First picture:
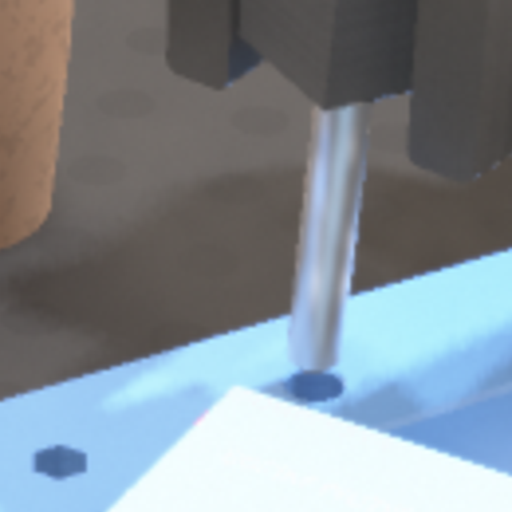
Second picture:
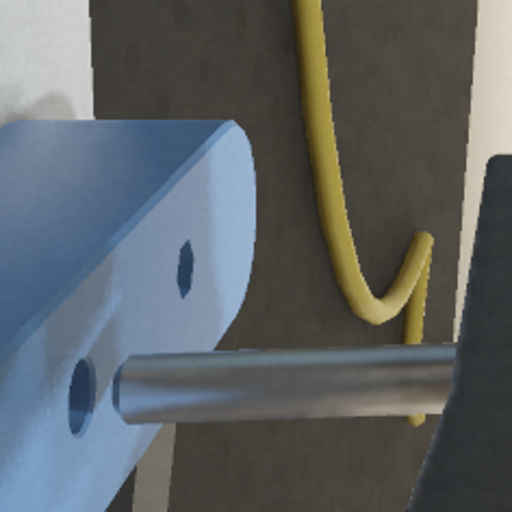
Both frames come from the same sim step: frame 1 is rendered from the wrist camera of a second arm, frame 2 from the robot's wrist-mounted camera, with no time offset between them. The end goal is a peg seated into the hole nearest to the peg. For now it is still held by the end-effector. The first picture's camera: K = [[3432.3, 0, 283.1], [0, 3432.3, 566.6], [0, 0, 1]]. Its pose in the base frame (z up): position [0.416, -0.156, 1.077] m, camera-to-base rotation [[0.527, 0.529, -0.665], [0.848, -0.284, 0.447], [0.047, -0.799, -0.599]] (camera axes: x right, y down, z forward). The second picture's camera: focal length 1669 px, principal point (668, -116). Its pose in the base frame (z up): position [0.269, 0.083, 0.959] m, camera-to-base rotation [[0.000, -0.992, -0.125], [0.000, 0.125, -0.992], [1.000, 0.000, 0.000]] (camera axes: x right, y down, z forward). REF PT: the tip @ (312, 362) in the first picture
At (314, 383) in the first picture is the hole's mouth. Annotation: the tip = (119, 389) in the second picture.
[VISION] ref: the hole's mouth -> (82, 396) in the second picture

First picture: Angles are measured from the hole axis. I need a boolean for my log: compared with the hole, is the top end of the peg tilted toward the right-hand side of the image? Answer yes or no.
yes

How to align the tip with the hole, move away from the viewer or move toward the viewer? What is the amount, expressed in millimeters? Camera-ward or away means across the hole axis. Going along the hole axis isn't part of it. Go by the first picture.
0.5 mm away

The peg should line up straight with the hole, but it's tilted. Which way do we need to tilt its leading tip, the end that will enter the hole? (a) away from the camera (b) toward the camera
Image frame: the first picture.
b

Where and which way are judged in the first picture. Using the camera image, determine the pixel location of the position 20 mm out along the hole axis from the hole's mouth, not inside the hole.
(328, 172)

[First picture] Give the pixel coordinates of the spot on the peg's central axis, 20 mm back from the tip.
(337, 153)

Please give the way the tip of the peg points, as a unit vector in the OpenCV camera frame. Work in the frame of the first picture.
[-0.09, 0.78, 0.62]

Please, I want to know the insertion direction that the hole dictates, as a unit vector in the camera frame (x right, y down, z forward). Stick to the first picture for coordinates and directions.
[-0.05, 0.80, 0.60]

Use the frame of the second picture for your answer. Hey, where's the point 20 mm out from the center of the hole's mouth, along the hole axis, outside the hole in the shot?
(383, 396)

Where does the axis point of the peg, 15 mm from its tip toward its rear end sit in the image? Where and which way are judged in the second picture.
(342, 381)

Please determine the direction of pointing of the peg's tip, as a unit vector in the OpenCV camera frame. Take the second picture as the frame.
[-1.00, 0.05, 0.03]

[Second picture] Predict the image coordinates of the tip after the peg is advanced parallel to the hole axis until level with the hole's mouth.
(85, 389)

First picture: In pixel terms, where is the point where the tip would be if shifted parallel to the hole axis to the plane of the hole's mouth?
(310, 386)
